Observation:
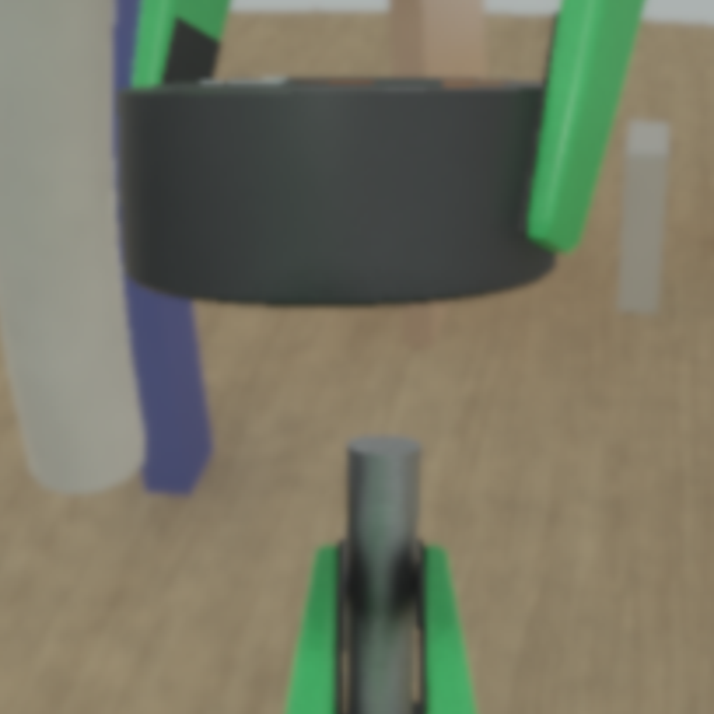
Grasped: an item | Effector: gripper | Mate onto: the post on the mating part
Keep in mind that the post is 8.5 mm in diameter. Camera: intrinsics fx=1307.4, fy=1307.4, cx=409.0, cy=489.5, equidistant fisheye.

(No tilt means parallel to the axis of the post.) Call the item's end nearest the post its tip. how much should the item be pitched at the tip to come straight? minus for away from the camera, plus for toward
+3°

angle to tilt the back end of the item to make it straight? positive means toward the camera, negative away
-3°

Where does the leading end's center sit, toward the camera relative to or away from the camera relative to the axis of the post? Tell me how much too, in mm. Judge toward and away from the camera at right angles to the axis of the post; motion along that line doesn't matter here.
Toward, 2.5 mm

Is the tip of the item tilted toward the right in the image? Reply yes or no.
yes

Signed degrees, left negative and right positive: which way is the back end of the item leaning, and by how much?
-2°
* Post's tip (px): (384, 444)
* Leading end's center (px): (339, 265)
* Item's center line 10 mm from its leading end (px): (338, 174)
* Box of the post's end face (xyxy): [346, 435, 421, 454]
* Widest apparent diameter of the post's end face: 74 px
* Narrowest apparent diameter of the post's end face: 19 px
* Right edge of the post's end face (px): (421, 445)
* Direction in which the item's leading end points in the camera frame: [0.00, 0.94, 0.34]
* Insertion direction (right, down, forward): [-0.03, 0.96, 0.29]

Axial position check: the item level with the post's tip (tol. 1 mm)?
No
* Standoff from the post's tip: 20.7 mm
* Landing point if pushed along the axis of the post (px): (337, 449)
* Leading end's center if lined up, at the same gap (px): (388, 263)
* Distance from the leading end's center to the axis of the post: 5.9 mm
